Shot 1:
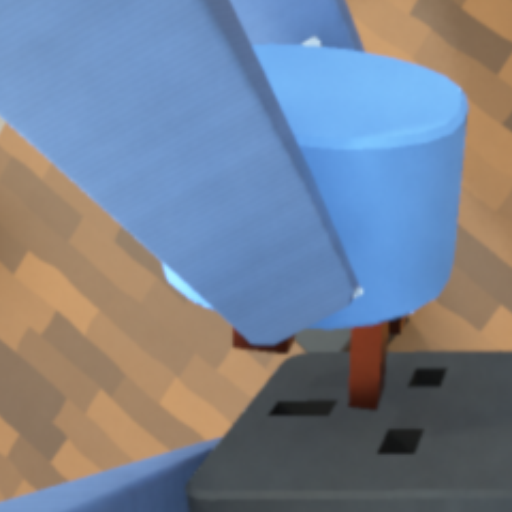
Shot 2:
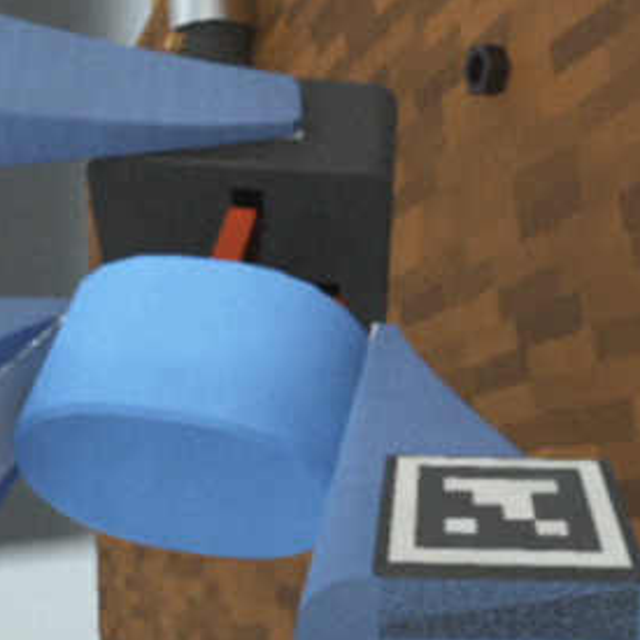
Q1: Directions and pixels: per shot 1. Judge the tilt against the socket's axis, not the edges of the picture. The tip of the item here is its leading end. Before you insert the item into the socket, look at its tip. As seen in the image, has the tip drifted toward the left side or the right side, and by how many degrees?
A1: The left side, 7 degrees

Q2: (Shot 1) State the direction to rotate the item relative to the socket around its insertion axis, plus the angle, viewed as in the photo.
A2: clockwise, 3°

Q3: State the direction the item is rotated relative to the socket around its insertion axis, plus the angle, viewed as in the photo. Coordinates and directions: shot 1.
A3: counterclockwise, 3°

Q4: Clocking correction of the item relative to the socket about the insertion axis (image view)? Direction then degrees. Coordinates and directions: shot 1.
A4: CW 3 deg

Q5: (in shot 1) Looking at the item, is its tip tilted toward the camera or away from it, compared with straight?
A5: away

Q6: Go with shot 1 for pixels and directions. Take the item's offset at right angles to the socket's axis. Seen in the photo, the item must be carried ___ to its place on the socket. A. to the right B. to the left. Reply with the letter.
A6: A

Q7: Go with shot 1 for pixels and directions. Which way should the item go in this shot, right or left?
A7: It should go right.

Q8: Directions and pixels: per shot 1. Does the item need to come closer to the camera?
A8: Yes.

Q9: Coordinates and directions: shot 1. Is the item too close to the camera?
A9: No.
